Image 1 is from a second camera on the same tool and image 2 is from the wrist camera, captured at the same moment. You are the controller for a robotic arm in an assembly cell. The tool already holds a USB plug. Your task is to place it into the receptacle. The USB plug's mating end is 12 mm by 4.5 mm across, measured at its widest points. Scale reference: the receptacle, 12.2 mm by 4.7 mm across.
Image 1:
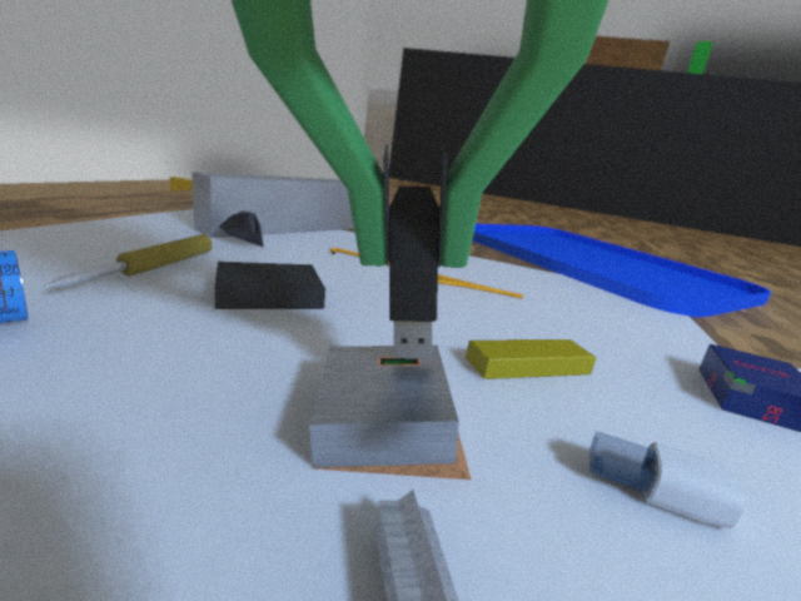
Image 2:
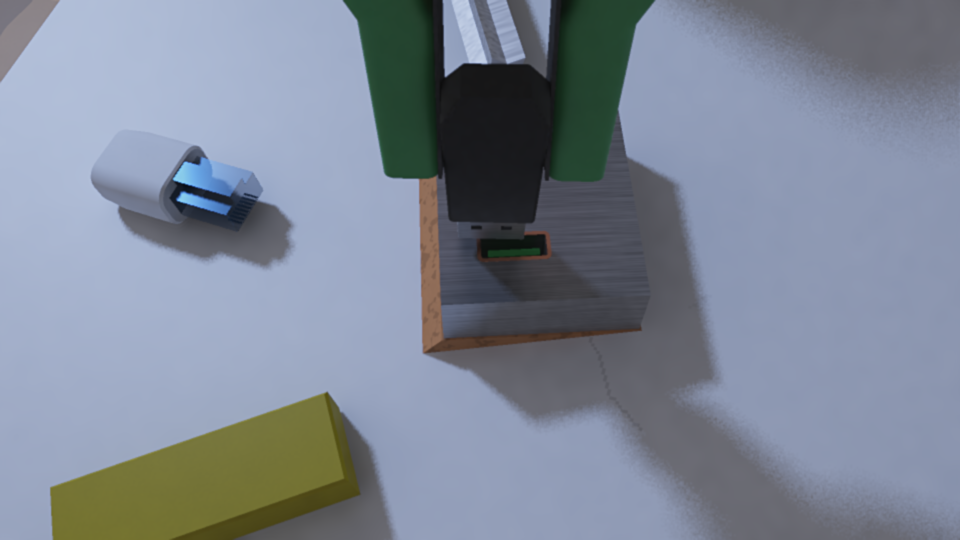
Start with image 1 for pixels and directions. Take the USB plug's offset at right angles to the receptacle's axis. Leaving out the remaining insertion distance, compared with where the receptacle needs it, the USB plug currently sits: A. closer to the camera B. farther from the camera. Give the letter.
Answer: A
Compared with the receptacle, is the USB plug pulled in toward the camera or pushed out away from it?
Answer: Pulled in
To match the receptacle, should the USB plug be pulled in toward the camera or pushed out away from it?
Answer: Pushed out
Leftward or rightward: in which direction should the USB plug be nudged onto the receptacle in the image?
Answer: Leftward
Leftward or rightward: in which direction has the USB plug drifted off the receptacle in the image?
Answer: Rightward
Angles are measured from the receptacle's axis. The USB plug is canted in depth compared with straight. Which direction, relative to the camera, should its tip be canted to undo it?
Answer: Away from the camera
